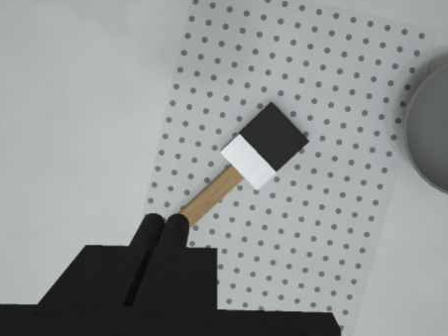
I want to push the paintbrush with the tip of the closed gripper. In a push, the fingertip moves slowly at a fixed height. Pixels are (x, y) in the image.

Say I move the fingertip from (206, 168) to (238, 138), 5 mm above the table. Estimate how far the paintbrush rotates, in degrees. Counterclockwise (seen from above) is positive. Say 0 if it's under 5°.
-11
